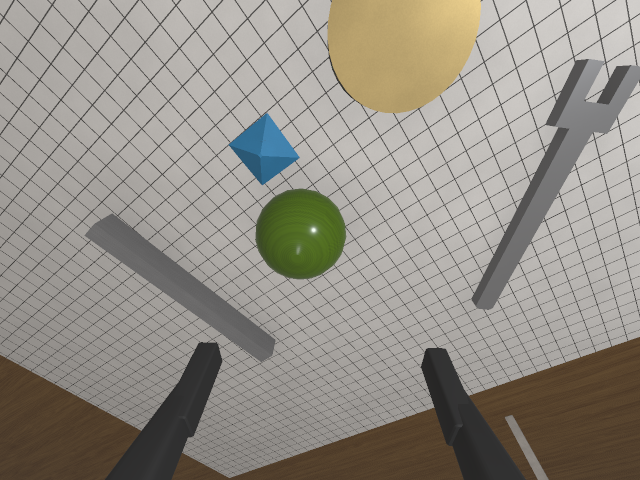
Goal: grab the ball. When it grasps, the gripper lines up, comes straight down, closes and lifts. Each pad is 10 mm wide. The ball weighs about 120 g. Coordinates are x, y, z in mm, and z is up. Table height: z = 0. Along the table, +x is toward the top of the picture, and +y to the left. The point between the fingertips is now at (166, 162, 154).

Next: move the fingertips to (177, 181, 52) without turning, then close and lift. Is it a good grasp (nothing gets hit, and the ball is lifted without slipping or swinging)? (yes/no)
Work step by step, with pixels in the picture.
Open fingertips: (240, 222) and (356, 223)
Their height above the table: 52 mm
Way in: clear.
The fingers overlap it by 18 mm from their tips.
They meet a corner or a slope.
That's too steep for friction to hold.
Answer: no
